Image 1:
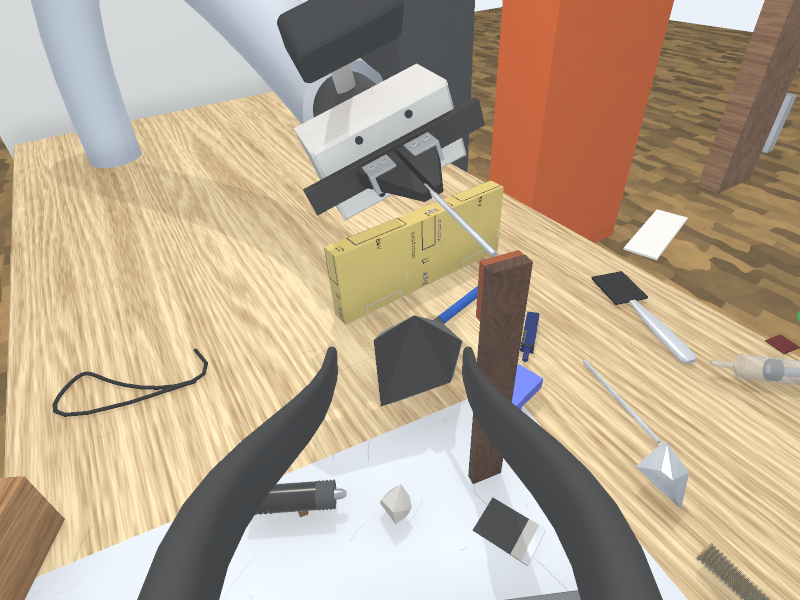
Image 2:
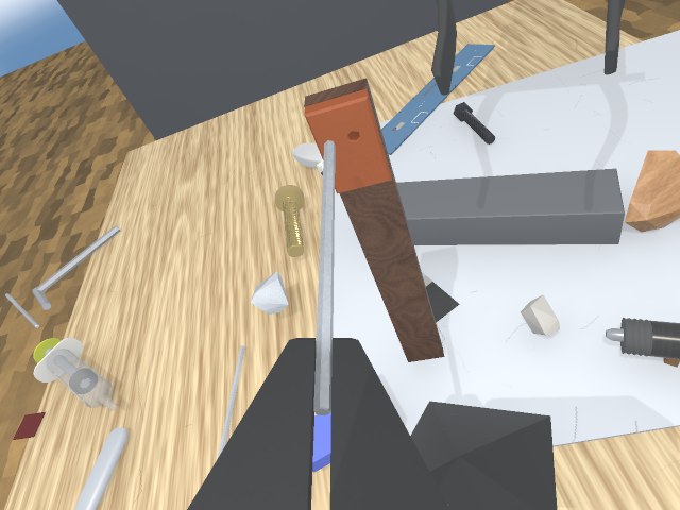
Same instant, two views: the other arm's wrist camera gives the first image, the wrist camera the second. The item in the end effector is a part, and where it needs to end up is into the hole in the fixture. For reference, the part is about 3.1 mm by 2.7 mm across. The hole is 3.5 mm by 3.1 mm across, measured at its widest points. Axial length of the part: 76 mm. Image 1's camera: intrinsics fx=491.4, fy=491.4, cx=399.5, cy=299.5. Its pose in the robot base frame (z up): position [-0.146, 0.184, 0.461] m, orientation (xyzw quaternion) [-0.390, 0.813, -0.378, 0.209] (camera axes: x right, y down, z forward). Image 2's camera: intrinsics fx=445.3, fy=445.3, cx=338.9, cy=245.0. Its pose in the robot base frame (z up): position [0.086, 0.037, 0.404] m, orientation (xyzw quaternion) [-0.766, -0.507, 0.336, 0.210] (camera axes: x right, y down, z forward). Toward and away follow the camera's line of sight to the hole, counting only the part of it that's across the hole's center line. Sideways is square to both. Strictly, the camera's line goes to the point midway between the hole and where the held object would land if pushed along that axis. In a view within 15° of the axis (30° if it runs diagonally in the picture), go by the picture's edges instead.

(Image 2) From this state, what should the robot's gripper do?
Move the part 7.1 mm right and 2.9 mm away from the camera. Then slide it straight in.
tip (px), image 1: (494,254)
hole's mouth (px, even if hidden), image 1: (491,276)
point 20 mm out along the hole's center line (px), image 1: (470,253)
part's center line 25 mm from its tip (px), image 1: (468,228)
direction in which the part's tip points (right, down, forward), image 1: [0.37, 0.57, -0.73]
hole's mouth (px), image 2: (354,136)
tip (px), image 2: (329,144)
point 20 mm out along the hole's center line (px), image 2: (355,177)
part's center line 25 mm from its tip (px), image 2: (328,202)
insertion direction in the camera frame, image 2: [0.00, -0.72, 0.69]
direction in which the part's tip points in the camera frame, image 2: [0.00, -0.72, 0.69]
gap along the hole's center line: 8.4 mm
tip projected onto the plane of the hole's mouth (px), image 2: (330,128)
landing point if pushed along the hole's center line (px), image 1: (504,264)
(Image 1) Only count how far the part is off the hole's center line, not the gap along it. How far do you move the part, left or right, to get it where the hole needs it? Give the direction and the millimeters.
7.6 mm left
